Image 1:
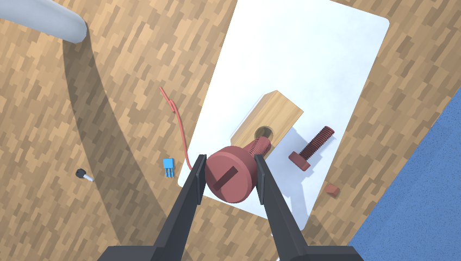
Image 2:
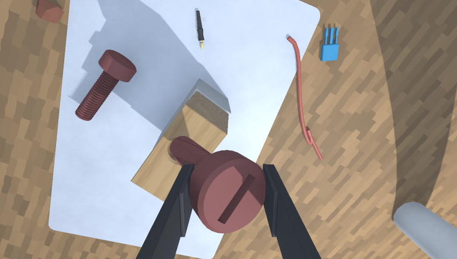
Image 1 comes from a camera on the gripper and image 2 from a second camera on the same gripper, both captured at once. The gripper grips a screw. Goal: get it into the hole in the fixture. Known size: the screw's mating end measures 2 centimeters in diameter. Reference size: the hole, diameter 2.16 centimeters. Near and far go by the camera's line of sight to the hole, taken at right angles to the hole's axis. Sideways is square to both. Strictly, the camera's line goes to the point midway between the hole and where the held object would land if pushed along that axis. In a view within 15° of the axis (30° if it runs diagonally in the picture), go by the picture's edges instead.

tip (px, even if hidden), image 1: (262, 144)
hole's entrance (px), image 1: (264, 136)
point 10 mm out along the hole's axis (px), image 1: (266, 137)
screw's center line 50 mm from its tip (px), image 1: (246, 159)
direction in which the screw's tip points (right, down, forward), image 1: [0.47, -0.20, 0.86]
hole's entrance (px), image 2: (179, 151)
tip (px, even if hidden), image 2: (181, 147)
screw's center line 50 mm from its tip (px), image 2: (205, 169)
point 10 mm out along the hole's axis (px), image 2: (176, 156)
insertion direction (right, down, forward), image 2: [0.02, -0.32, 0.95]
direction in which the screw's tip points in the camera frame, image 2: [-0.47, -0.21, 0.86]
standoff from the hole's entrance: 0.93 cm
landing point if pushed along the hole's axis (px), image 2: (183, 143)
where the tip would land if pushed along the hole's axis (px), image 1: (261, 142)
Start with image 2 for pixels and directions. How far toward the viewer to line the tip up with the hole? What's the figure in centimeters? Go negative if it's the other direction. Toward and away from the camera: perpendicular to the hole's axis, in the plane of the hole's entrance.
-0.87
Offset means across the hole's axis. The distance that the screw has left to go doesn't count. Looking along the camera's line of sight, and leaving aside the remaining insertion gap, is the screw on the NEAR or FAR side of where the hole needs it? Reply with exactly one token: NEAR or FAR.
NEAR
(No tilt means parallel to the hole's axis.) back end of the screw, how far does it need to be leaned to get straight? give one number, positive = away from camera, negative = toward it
+19°
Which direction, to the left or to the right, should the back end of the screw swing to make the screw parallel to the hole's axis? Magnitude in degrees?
left, 23°
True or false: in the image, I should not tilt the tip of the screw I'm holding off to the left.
True
